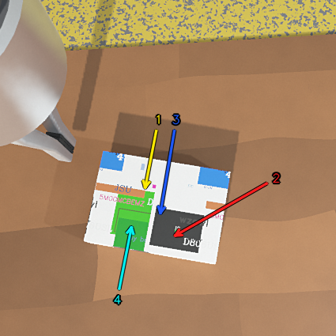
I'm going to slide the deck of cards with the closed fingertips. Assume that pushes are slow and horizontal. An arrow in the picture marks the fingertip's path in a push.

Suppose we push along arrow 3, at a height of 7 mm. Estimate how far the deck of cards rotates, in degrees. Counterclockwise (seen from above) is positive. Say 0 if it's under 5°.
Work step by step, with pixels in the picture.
The push goes from [174, 130] to [160, 213].
In the picture, it goes mostly down.
The center of mass is at [159, 208].
The push's line passes through the center of mass.
Pushing down, through the center of mass, slides it with almost no turn.
Answer: 0
